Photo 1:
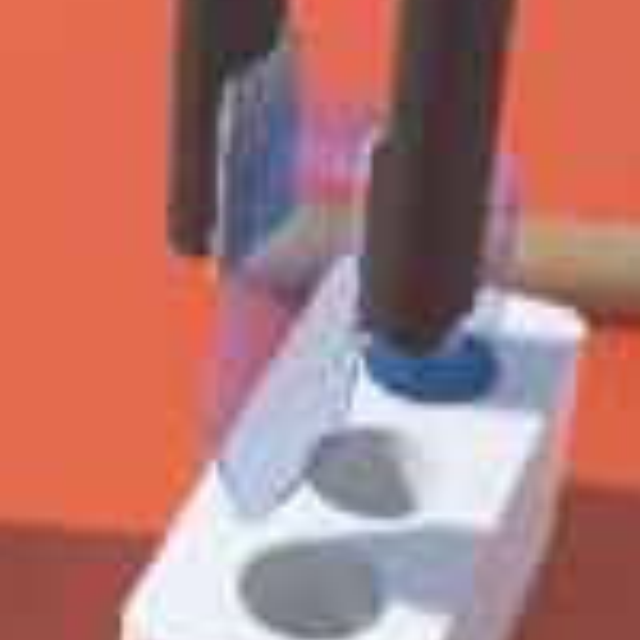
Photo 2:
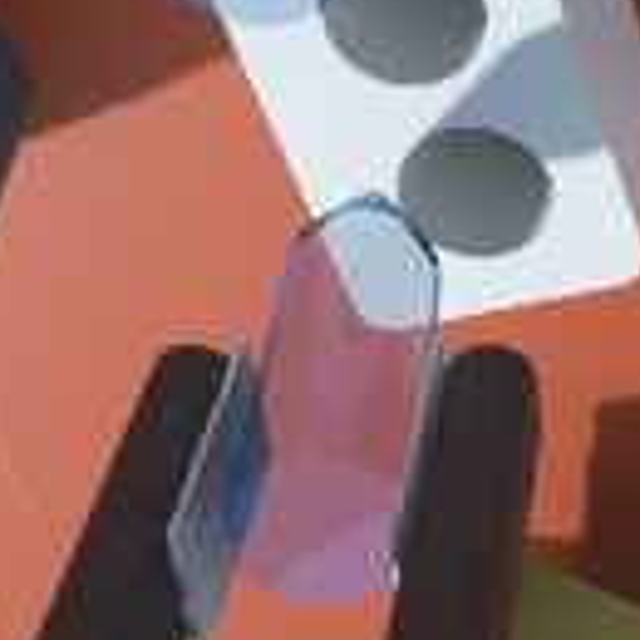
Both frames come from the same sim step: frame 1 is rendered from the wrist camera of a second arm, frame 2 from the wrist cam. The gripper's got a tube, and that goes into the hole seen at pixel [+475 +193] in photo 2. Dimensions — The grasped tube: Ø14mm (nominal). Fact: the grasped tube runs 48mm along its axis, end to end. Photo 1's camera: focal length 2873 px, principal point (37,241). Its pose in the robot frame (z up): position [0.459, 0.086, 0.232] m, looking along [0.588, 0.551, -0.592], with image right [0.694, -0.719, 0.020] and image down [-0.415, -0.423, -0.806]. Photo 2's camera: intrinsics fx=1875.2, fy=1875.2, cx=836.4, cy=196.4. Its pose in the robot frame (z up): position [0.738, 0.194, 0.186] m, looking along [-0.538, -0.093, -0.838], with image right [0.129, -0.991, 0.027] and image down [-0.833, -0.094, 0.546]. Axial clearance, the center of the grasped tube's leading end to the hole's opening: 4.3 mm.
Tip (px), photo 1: (249,514)
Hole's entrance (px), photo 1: (312,590)
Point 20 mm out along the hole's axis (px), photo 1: (328,439)
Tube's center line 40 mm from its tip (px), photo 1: (327,205)
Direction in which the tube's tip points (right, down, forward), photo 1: [-0.14, 0.78, 0.60]
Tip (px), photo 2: (373,206)
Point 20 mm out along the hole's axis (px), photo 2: (445,316)
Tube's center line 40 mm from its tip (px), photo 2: (333,466)
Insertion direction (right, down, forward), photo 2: [-0.03, -0.55, 0.84]
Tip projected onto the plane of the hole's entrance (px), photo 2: (381,181)
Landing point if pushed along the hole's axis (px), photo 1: (246,545)
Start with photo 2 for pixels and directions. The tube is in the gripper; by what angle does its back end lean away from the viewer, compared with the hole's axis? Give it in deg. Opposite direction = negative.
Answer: -5
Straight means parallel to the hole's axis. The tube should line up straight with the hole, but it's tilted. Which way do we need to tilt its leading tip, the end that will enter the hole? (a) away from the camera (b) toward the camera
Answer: b
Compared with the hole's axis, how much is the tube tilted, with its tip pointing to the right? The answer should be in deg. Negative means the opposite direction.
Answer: -5
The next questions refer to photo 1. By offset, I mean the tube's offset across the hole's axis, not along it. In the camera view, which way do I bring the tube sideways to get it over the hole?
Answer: To the right
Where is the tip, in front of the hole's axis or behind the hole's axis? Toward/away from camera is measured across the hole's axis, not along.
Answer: Behind
